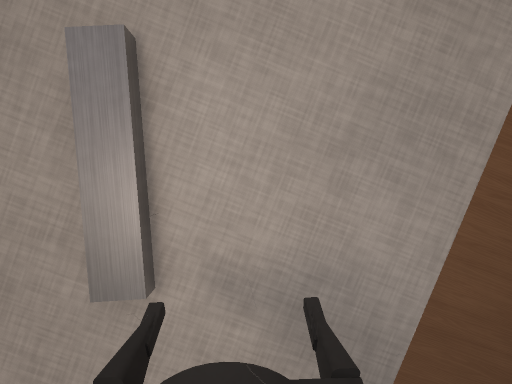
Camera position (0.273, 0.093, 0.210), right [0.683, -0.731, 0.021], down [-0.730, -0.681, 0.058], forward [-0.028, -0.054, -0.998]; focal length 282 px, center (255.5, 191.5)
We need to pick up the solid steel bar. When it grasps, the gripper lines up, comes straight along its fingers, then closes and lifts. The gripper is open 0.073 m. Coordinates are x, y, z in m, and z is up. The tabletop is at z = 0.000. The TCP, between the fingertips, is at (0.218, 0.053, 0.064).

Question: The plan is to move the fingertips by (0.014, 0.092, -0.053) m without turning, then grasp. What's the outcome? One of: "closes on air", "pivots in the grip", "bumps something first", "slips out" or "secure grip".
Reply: bumps something first

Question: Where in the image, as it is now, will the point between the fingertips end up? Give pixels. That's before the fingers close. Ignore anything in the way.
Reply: (155, 169)

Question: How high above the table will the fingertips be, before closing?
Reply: 0.011 m

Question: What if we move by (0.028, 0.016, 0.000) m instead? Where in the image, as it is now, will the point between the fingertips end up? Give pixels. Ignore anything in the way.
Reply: (248, 246)

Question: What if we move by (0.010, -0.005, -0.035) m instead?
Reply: (253, 274)

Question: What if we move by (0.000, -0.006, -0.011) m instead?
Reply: (242, 302)

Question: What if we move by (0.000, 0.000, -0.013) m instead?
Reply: (235, 295)
